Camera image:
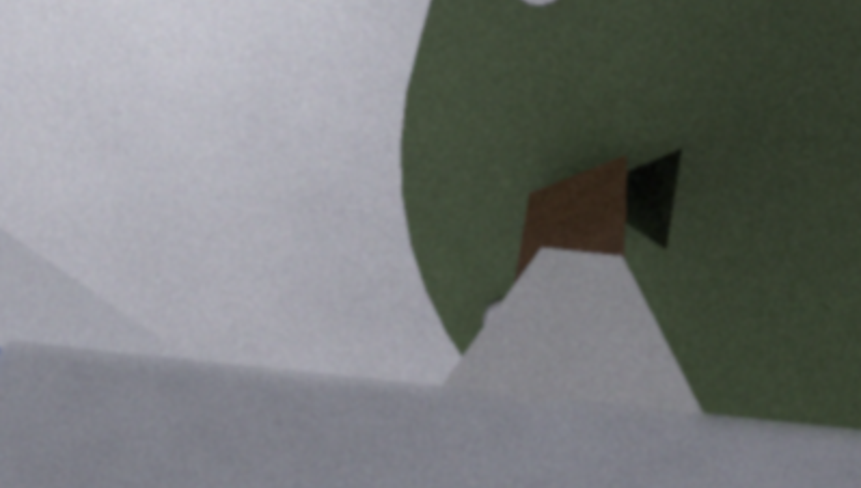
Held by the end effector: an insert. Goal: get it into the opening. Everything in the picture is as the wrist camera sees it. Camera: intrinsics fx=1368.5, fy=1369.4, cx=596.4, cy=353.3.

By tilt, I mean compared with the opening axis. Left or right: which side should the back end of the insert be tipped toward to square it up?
Right
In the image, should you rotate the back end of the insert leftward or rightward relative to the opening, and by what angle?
Rightward, 3°
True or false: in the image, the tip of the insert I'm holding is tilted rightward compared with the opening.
True
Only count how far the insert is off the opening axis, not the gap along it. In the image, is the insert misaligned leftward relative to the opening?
Yes
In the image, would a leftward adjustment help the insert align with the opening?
No
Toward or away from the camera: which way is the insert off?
Toward the camera
